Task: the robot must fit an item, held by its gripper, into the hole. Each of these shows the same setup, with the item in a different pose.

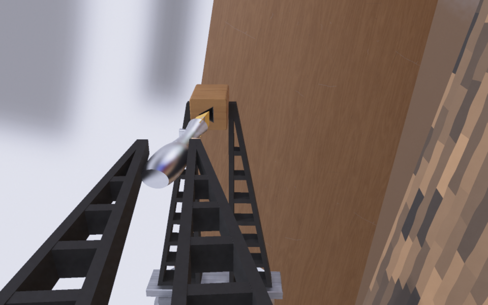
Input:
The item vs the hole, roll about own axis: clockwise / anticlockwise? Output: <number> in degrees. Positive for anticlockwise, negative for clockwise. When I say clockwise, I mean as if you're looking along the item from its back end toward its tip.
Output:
-1
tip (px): (205, 117)

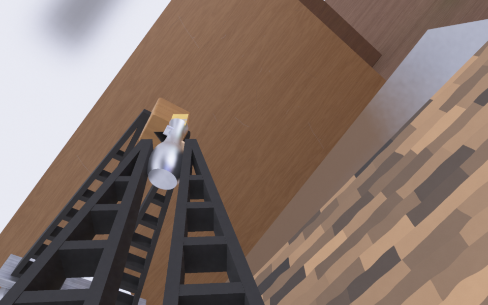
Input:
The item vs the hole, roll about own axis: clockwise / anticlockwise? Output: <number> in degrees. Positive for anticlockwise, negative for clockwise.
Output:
0
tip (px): (181, 117)

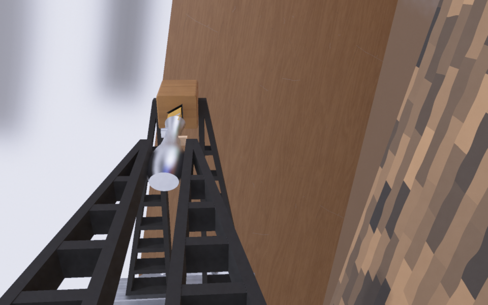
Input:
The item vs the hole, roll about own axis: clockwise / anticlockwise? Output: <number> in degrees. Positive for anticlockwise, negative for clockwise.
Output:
0
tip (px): (177, 114)

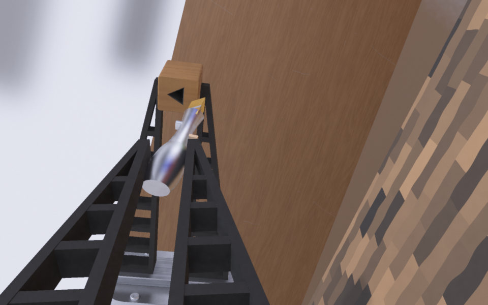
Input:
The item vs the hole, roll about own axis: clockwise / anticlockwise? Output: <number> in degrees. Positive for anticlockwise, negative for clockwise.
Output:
0
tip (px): (200, 102)

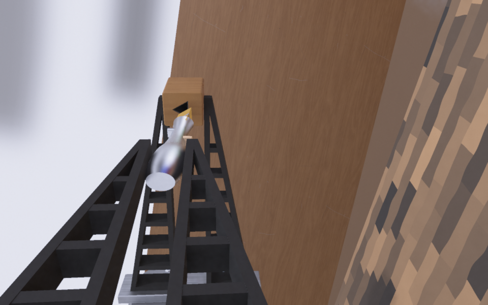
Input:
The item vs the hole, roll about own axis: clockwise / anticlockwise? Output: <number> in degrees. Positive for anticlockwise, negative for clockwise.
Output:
1
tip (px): (187, 114)

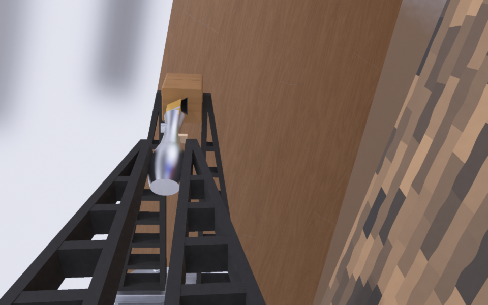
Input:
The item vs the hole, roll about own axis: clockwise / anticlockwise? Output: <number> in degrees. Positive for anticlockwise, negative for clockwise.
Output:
-1
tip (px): (176, 105)

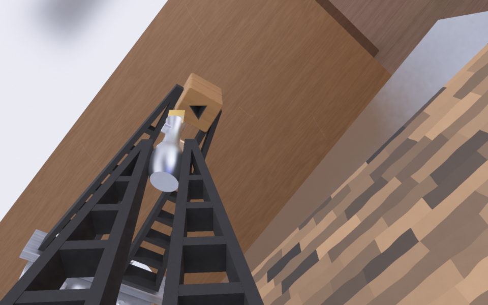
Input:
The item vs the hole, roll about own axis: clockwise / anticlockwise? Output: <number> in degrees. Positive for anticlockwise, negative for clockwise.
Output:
-1
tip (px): (177, 114)
